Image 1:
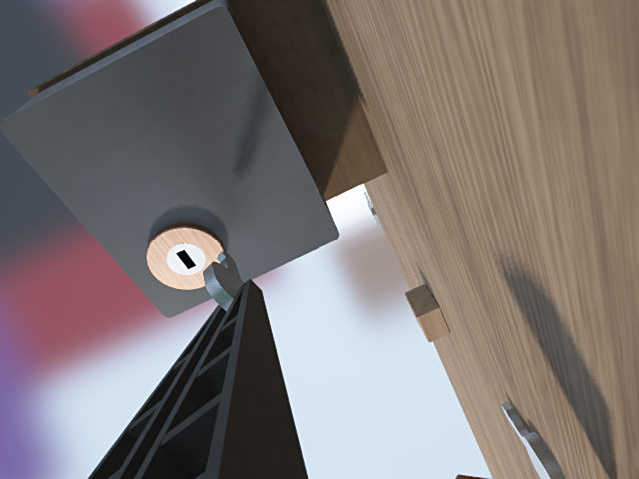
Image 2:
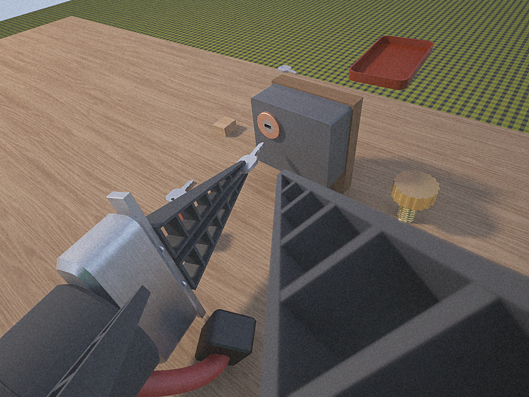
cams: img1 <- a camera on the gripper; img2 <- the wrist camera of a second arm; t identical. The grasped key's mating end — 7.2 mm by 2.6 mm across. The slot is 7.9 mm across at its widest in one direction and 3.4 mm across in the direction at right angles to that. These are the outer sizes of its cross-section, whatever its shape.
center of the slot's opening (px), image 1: (186, 259)
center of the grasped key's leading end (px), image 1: (222, 254)
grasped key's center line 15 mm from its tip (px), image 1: (229, 274)
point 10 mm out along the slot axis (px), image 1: (183, 276)
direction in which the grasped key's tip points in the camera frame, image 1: [-0.30, -0.37, 0.88]
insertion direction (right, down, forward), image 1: [-0.16, -0.51, 0.84]
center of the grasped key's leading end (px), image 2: (263, 143)
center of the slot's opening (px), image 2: (267, 126)
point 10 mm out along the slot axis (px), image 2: (260, 131)
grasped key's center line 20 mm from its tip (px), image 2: (251, 157)
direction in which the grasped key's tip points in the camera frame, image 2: [0.56, -0.73, 0.40]
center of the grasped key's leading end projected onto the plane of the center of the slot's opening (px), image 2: (268, 139)
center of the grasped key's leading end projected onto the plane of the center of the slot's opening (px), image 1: (223, 242)

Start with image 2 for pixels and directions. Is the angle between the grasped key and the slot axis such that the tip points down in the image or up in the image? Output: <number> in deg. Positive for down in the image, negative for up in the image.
-10.5

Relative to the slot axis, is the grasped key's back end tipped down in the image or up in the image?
down

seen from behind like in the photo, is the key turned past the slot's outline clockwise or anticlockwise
anticlockwise

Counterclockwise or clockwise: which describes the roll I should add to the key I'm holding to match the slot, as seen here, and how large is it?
Clockwise, 15.6°.

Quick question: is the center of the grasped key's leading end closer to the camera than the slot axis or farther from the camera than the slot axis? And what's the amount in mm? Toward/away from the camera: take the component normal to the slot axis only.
10.5 mm farther

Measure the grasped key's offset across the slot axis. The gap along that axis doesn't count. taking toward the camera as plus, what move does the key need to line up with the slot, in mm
+10.5 mm

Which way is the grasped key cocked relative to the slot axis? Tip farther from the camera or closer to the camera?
closer

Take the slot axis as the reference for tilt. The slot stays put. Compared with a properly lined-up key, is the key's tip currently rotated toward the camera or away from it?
The tip is rotated 5.1° toward the camera.

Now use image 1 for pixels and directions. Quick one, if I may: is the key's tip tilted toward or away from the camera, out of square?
Away

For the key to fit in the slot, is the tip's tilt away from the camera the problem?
Yes
